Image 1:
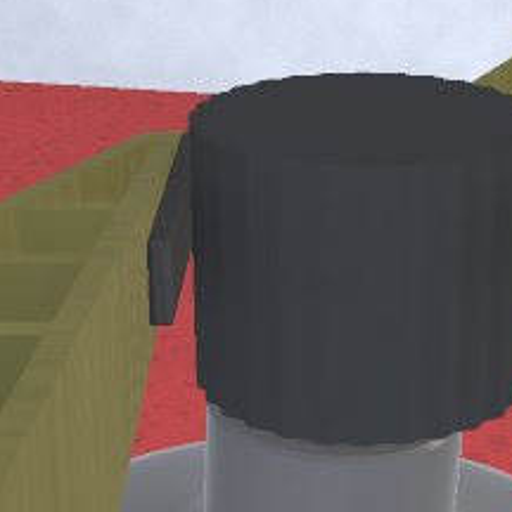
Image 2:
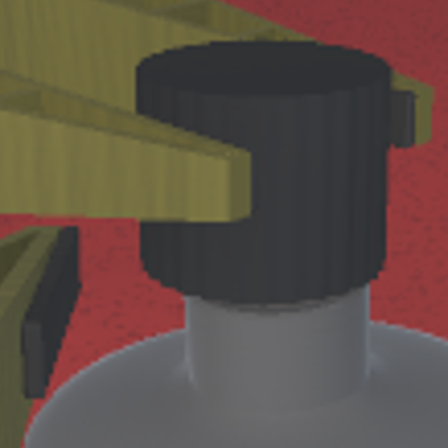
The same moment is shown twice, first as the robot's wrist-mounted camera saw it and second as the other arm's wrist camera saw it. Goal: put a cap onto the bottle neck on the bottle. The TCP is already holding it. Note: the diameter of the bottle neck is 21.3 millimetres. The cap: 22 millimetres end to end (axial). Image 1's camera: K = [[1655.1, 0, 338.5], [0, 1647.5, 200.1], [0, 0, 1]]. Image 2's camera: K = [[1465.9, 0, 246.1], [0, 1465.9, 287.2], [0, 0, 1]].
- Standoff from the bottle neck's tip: 3 mm
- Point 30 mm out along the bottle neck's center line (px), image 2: x=265, y=14
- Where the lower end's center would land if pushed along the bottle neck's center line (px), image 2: x=263, y=281
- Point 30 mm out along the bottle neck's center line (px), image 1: x=358, y=47
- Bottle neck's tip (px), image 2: x=275, y=275
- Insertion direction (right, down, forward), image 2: [0.04, 0.92, 0.40]
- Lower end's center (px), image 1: x=362, y=370
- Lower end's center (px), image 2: x=262, y=259
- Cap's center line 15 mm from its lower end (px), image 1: x=363, y=198
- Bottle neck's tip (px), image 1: x=336, y=398
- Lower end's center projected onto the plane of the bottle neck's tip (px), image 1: x=360, y=400

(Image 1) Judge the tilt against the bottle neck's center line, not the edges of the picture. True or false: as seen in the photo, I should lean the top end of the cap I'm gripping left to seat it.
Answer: False

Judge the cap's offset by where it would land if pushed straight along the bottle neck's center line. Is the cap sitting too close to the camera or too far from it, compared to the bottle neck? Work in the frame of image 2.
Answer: Too close

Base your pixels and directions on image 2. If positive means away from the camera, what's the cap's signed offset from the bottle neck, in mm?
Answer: -1 mm
